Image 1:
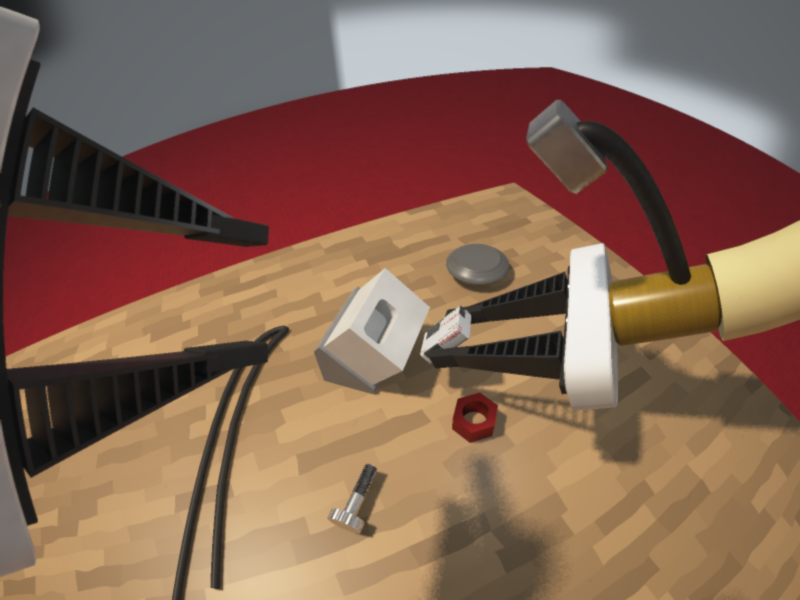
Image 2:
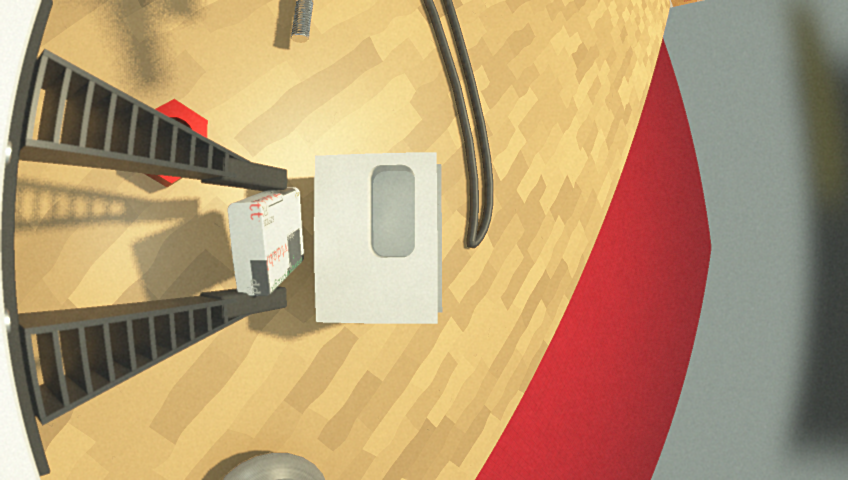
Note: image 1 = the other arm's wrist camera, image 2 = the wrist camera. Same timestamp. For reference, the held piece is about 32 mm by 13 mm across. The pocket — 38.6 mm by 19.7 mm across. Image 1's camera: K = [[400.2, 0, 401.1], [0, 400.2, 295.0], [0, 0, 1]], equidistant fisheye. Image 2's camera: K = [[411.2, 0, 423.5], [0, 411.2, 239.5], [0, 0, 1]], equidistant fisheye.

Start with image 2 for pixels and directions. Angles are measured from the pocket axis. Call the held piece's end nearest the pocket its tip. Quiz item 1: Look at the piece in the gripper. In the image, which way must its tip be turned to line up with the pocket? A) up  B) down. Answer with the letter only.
B
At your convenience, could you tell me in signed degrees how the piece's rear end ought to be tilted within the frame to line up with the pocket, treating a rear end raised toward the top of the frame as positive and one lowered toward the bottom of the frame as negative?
+14°
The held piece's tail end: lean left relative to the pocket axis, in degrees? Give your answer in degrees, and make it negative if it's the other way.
0
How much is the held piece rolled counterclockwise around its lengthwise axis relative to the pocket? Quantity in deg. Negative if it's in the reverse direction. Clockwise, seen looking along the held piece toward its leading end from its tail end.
-1
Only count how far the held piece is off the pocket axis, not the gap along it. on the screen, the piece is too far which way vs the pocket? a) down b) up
a
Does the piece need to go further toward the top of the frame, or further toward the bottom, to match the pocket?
Further toward the top
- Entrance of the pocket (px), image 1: [381, 321]
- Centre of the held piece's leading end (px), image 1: [428, 347]
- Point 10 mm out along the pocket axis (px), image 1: [389, 316]
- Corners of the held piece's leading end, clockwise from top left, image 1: [425, 330], [436, 340], [431, 365], [419, 355]
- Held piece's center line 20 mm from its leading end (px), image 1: [446, 334]
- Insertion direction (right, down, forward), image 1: [-0.59, 0.42, 0.68]
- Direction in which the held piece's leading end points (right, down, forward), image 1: [-0.66, 0.57, 0.49]
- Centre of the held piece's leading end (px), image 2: [287, 225]
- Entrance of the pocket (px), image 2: [391, 210]
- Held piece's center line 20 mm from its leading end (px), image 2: [269, 237]
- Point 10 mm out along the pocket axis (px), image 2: [388, 209]
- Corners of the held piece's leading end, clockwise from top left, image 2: [270, 187], [299, 187], [304, 262], [276, 261]
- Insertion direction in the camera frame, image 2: [0.02, 0.00, 1.00]
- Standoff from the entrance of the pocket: 5.1 mm
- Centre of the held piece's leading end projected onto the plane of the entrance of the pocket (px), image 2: [291, 225]
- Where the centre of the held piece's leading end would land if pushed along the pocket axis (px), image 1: [424, 349]
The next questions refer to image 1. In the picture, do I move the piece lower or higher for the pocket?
Move it higher in the picture.
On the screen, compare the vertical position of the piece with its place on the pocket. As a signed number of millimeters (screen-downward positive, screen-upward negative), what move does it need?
-36.3 mm
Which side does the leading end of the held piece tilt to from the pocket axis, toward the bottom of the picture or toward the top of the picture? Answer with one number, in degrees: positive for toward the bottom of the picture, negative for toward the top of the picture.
6
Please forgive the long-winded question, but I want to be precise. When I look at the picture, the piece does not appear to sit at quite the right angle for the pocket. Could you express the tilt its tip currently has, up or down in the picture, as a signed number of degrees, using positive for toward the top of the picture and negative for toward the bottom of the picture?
-6°
